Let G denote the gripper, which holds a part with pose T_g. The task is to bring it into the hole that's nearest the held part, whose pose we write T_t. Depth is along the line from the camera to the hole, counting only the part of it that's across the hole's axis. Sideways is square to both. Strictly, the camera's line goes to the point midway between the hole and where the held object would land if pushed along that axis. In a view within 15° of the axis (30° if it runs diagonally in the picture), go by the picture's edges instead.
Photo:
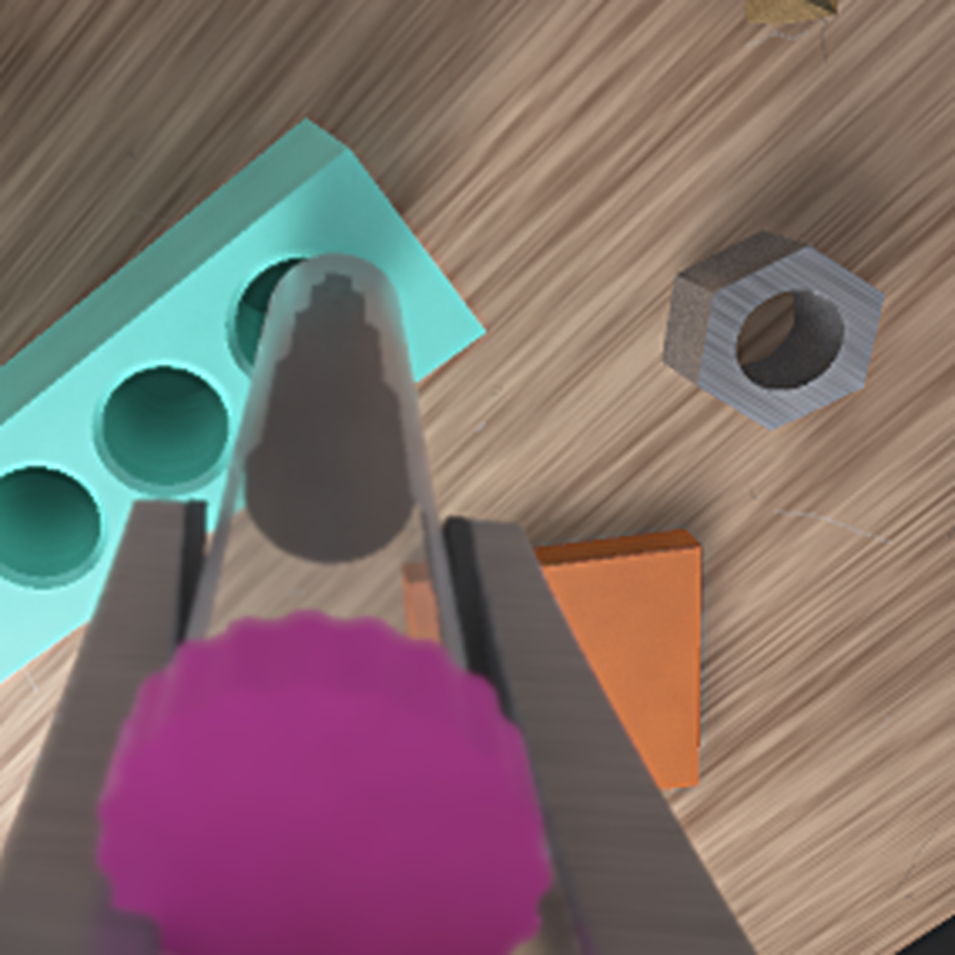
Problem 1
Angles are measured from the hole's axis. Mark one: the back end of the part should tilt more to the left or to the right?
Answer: right
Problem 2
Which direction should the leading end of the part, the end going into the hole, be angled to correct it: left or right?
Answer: left
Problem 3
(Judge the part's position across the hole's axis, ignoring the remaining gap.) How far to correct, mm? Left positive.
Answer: 5.6 mm
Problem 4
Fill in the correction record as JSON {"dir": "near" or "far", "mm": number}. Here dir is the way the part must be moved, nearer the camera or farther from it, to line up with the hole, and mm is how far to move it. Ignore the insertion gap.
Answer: {"dir": "far", "mm": 1.0}
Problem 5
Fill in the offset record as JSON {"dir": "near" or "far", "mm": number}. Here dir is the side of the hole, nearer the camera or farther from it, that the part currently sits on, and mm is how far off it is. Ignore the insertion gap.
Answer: {"dir": "near", "mm": 1.0}
